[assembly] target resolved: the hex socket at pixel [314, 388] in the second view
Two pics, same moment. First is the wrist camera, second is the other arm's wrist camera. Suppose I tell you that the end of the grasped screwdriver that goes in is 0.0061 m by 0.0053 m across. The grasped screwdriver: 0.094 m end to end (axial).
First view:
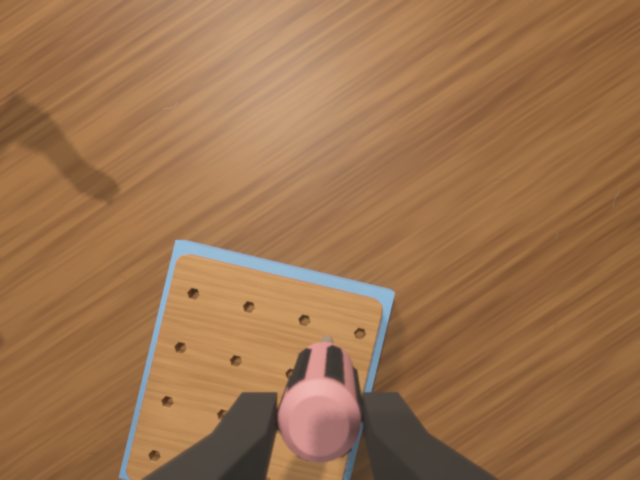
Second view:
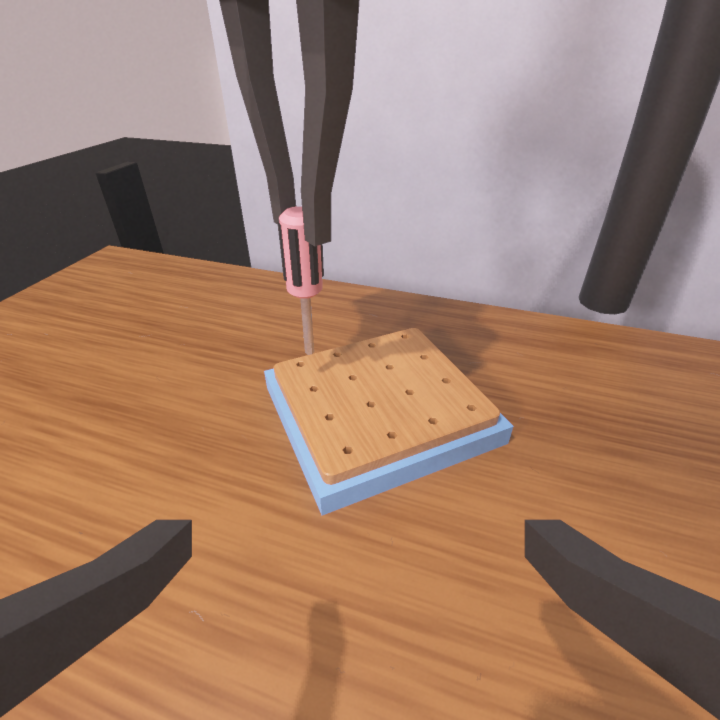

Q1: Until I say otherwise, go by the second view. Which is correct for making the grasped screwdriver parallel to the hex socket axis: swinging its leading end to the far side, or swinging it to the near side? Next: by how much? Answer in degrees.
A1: 2° to the near side

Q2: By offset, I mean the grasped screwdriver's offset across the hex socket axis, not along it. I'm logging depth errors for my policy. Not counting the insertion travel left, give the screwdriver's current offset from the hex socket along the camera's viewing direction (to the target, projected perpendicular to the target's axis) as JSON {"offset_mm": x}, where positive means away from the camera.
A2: {"offset_mm": 12.5}

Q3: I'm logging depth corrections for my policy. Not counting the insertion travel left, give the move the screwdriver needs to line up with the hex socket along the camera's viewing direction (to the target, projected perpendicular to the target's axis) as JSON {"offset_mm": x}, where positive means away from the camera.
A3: {"offset_mm": -12.5}

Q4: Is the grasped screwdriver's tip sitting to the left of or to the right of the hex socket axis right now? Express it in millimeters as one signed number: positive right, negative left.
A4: -0.7

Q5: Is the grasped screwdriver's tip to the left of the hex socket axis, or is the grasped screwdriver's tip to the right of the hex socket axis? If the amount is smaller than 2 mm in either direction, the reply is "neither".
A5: neither

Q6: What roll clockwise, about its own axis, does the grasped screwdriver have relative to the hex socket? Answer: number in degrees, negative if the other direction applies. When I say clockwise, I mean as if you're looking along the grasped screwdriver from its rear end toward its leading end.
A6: -13

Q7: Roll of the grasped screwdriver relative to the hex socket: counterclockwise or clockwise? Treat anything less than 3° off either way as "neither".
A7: Counterclockwise

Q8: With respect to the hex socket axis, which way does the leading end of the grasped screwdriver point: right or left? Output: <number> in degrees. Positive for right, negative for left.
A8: -1

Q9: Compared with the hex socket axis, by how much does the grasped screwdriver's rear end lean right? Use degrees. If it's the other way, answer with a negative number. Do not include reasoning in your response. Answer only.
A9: 1
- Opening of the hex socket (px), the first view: (304, 320)
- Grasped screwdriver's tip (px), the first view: (327, 341)
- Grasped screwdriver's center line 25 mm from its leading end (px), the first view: (325, 354)
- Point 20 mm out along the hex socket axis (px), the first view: (302, 328)
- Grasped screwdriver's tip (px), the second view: (309, 352)
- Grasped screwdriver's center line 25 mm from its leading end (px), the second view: (307, 321)
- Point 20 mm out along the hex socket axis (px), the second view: (311, 365)
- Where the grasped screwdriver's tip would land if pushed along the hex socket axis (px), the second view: (311, 376)
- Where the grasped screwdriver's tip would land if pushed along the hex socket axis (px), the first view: (326, 331)
